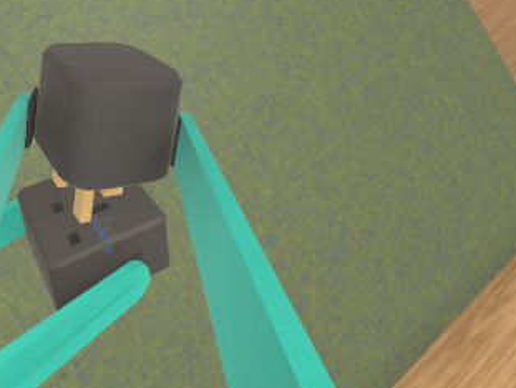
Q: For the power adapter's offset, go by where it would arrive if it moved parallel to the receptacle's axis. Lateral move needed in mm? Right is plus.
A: -4.7 mm

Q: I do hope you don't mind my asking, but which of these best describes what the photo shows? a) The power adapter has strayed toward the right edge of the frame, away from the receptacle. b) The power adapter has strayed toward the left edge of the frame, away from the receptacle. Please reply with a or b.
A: a

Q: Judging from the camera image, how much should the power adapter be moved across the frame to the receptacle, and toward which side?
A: 4.7 mm toward the left

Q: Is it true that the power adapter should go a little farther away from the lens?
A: Yes

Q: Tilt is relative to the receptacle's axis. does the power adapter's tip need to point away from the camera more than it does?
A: yes

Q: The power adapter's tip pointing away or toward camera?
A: toward

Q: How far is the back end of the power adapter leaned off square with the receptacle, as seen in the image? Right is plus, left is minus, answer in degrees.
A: 15°

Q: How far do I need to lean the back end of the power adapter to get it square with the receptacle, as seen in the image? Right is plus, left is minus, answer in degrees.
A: -15°

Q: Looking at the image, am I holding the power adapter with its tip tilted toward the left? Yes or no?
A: Yes
